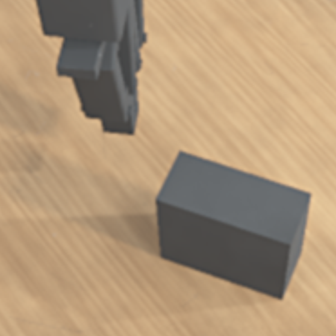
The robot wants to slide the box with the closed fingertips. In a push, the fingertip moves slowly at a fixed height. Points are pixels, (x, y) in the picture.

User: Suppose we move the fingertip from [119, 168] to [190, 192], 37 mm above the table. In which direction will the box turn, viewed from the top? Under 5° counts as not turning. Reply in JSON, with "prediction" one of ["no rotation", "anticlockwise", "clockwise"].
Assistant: {"prediction": "no rotation"}
